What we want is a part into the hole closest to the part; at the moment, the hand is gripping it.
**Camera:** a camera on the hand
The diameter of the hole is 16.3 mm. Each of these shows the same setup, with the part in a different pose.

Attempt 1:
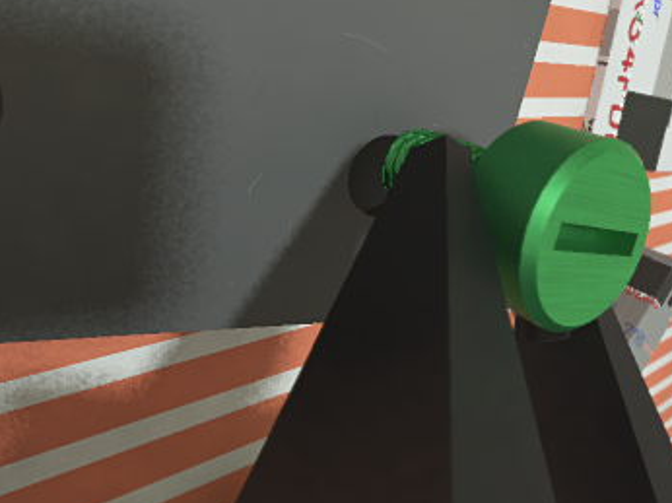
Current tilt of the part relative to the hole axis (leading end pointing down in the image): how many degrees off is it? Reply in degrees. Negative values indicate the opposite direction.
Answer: 0
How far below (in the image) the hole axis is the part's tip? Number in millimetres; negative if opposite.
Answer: -3.8
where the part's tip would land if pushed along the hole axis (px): (413, 166)

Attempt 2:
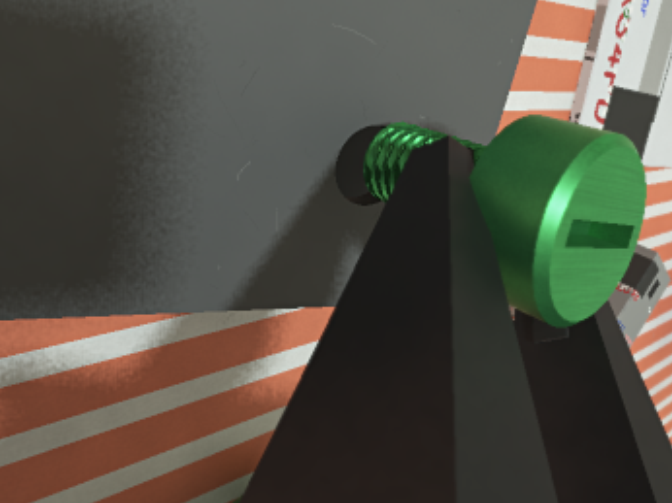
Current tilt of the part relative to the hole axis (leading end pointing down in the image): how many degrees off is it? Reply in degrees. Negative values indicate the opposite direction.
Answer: 3
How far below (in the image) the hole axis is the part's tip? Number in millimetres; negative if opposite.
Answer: -2.4
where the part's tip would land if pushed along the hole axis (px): (378, 154)
